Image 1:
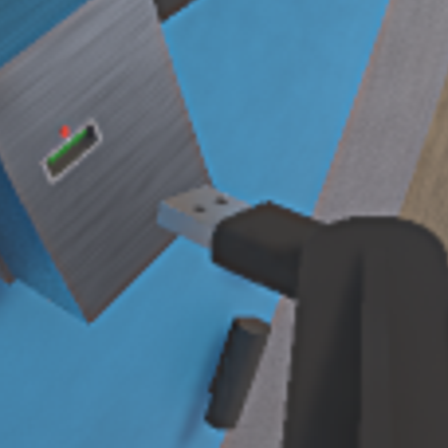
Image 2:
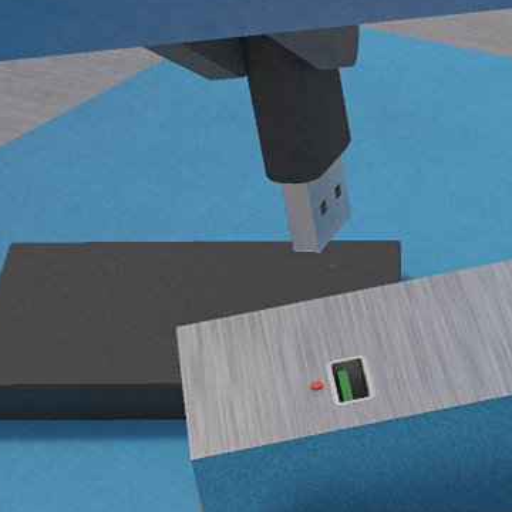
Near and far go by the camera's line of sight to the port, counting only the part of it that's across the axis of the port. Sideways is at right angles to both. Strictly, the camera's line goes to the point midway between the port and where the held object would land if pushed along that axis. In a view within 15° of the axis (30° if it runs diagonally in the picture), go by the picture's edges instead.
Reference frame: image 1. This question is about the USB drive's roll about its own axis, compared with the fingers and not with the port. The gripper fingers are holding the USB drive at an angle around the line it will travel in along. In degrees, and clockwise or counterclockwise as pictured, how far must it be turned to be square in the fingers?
17 degrees, counterclockwise
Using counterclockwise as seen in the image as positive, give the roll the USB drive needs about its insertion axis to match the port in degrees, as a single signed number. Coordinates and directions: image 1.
30
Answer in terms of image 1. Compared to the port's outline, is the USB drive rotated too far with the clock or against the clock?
with
